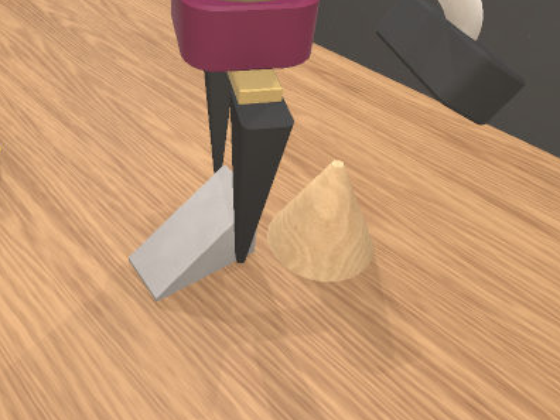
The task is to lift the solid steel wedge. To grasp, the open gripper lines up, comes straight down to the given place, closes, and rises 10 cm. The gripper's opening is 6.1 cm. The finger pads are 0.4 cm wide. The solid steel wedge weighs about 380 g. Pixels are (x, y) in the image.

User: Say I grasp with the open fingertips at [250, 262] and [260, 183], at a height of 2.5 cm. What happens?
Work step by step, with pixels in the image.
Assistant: Way in: clear.
The fingers overlap it by 1.7 cm from their tips.
They meet a corner or a slope.
That's too steep for friction to hold.
Answer: It slips out as the fingers close.
